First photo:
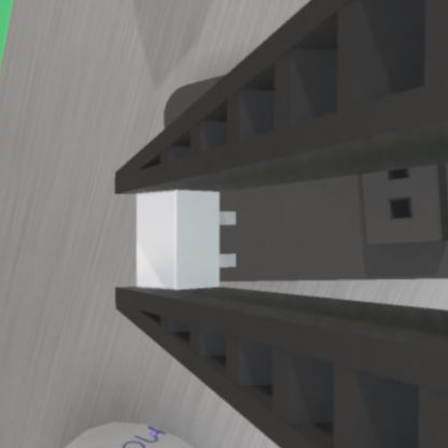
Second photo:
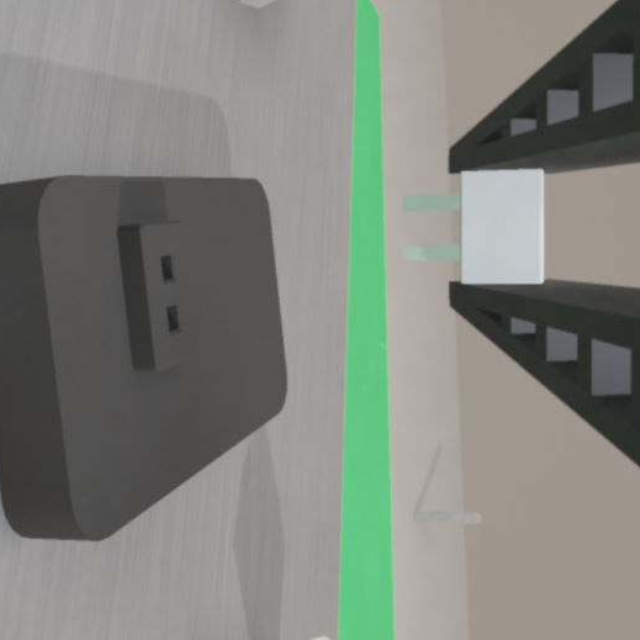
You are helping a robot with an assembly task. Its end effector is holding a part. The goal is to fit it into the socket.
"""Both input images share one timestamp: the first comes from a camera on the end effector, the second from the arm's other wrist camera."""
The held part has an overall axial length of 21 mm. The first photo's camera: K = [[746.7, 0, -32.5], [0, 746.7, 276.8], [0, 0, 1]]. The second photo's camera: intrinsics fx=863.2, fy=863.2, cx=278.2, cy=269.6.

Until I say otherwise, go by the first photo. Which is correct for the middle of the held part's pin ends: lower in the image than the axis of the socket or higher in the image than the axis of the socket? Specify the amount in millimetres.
5.2 mm lower

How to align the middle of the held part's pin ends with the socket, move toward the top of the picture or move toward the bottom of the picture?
up
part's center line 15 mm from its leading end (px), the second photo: [500, 227]
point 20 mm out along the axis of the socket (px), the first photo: [351, 194]
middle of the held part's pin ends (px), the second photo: [404, 228]
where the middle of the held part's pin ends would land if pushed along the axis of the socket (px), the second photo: [212, 246]

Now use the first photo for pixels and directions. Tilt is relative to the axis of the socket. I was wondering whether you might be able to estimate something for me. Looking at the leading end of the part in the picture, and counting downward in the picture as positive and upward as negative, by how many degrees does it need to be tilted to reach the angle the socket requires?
-5°

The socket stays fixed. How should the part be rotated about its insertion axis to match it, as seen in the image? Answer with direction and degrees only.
counterclockwise 2 degrees

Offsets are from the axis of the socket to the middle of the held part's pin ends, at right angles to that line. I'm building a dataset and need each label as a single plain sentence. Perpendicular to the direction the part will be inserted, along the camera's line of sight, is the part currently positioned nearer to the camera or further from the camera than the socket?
It is positioned further from the camera.

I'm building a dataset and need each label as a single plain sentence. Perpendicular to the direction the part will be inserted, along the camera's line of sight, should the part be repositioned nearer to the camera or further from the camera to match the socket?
It should be repositioned nearer to the camera.
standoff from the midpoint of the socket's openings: 34.0 mm
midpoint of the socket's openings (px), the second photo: [172, 292]

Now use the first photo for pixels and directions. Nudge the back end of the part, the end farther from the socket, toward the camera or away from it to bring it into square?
Toward the camera
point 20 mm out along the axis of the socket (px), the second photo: [292, 283]
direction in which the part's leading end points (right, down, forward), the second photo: [-0.96, 0.00, 0.29]
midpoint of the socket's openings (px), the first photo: [398, 189]
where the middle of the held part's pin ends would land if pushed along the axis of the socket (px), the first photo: [318, 225]
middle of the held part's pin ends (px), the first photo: [230, 239]
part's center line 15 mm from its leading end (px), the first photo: [178, 239]

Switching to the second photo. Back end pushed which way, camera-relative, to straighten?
Toward the camera.

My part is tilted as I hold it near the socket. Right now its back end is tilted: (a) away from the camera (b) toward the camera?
a
